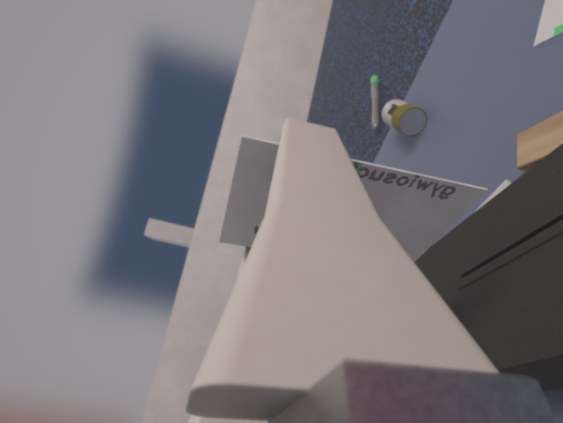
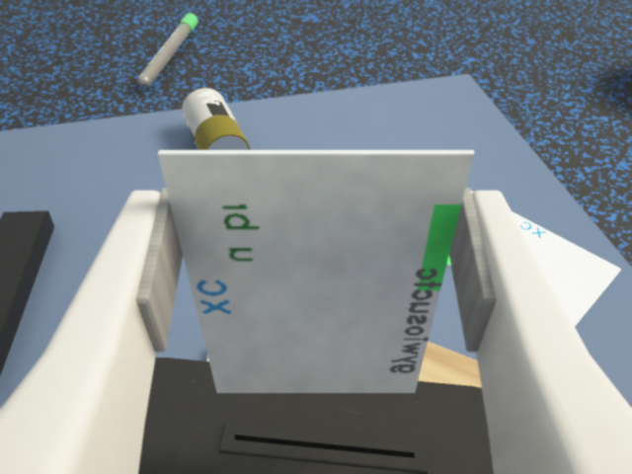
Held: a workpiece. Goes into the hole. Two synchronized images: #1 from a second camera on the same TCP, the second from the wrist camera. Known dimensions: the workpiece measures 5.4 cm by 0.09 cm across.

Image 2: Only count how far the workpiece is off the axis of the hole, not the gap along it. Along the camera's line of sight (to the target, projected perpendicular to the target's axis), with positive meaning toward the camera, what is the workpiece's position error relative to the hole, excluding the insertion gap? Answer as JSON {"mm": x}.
{"mm": -1}

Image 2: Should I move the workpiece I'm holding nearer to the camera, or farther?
I should move it nearer.

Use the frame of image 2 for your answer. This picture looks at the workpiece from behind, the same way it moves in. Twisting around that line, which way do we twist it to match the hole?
Clockwise.

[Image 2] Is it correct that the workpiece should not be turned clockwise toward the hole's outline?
No

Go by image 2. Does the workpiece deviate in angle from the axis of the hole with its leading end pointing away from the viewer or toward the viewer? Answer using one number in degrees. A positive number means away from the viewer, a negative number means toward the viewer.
+5

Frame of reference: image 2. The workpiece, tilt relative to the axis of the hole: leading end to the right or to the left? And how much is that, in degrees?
0°
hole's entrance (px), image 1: (506, 250)
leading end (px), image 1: (440, 235)
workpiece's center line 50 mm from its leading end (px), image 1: (324, 214)
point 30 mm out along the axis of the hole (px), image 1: (440, 233)
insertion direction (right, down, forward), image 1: [0.96, 0.24, 0.14]
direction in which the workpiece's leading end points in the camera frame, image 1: [0.97, 0.17, 0.19]
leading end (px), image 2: (315, 391)
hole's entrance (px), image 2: (323, 446)
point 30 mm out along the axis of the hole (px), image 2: (325, 391)
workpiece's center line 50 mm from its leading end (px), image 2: (315, 280)
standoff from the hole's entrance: 28 mm
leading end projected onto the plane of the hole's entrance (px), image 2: (315, 442)
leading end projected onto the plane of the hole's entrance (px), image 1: (500, 251)

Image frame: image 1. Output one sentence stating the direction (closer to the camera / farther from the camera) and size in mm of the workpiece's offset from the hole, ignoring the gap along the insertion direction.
The workpiece is 3 mm farther from the camera.

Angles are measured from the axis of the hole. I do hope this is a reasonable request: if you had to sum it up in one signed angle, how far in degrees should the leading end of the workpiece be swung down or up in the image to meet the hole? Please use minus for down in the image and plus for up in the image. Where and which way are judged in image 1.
-4°

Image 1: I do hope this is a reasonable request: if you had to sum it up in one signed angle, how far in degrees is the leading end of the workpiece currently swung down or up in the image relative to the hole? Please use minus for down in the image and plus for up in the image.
+4°

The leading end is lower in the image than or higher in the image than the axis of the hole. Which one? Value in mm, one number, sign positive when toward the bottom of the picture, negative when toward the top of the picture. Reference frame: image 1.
+1

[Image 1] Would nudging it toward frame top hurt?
No
